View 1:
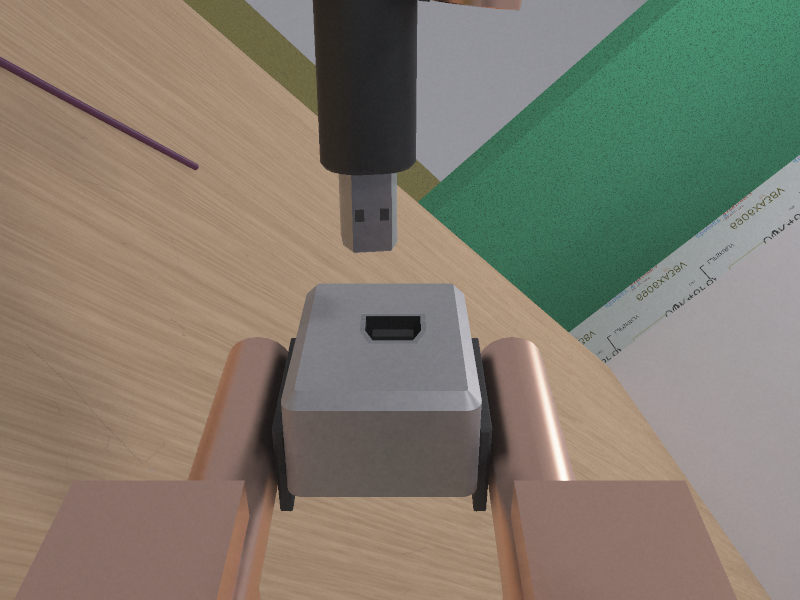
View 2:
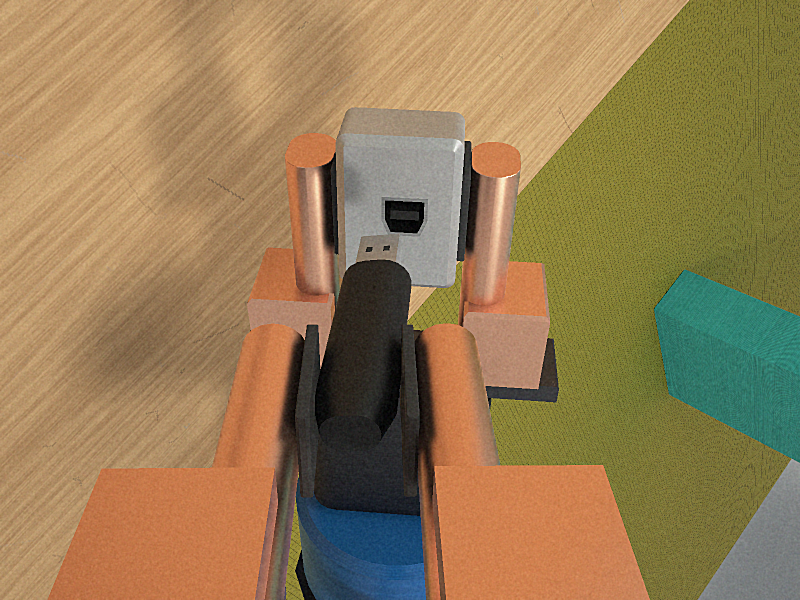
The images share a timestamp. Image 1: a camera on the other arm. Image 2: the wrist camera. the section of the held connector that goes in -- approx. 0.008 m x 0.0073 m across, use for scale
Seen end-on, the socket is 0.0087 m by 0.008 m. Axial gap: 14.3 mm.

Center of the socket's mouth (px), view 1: (393, 328)
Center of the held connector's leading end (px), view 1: (369, 243)
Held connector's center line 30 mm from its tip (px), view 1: (365, 30)
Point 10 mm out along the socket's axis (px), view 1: (392, 269)
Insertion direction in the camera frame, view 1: [0.00, 0.90, 0.44]
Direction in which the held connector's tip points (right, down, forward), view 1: [0.00, 0.90, 0.44]
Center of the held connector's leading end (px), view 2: (383, 249)
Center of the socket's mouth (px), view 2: (404, 217)
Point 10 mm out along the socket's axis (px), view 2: (400, 240)
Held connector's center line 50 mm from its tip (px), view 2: (353, 416)
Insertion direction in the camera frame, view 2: [0.08, -0.58, 0.81]
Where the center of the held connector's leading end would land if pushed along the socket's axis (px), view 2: (389, 215)
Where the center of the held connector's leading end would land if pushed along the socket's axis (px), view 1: (371, 328)
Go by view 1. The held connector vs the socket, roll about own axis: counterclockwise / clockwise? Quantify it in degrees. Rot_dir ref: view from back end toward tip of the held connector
Counterclockwise, 9 degrees
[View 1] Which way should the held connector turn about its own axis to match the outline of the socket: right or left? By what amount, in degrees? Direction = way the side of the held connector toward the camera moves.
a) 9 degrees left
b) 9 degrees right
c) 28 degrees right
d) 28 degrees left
a
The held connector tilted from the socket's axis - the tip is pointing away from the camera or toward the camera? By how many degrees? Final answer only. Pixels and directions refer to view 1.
0 degrees
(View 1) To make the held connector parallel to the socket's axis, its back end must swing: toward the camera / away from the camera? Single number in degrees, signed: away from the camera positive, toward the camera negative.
0
